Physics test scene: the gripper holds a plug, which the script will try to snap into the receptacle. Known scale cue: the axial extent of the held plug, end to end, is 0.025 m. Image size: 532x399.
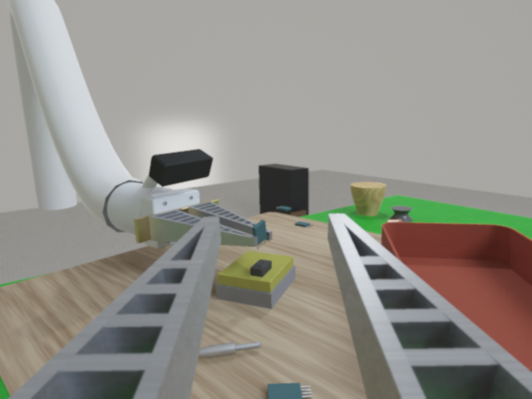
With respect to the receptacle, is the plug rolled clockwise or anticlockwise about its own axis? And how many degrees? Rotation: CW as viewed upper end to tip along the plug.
Can't tell exactly from this view: somewhere between 37 degrees clockwise and 2 degrees anticlockwise. A closer look or another angle would help.

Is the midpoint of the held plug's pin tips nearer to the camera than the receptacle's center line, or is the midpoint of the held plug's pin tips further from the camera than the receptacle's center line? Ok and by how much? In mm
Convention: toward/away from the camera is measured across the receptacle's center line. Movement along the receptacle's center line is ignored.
Unclear from this view: somewhere between 2.0 mm nearer and 8.0 mm further. A closer look or another angle would help.

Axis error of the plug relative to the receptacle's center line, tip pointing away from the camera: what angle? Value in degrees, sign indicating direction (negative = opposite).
+20
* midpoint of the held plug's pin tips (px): x=261, y=246
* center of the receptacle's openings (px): x=261, y=264
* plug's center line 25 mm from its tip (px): x=258, y=224
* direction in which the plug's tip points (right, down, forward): [0.09, 0.84, 0.53]

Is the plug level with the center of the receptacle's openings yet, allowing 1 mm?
no
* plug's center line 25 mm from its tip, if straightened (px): x=260, y=219
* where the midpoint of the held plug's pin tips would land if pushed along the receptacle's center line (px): x=261, y=262
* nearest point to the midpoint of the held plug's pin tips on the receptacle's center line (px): x=260, y=248
